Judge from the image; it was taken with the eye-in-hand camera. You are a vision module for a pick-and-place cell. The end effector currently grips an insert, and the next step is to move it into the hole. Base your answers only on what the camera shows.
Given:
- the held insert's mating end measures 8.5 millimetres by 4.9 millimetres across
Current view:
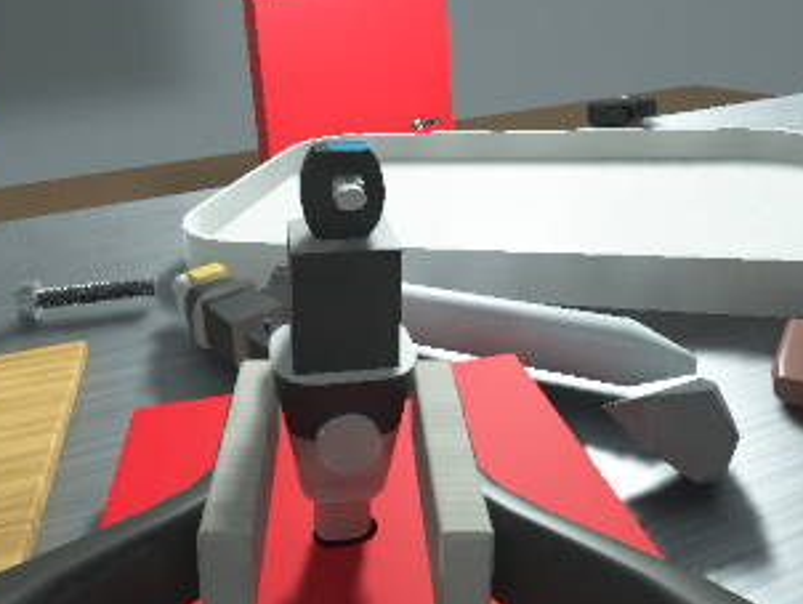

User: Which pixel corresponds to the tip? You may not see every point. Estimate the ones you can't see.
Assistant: (342, 526)
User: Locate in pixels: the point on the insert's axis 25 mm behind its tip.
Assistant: (341, 375)
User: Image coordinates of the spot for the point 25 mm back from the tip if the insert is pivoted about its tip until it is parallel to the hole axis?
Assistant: (327, 371)
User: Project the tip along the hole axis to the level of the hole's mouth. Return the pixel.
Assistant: (342, 528)
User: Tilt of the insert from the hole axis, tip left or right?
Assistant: left
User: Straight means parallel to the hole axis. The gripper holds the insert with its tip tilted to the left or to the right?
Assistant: The tip is tilted to the left.
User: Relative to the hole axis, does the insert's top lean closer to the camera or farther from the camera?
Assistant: closer
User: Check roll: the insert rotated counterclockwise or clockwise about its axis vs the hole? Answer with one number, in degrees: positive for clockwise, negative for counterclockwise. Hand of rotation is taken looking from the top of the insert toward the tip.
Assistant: 0
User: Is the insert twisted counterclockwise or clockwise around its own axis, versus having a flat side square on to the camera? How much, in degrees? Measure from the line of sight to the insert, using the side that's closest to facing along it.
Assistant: 7 degrees counterclockwise
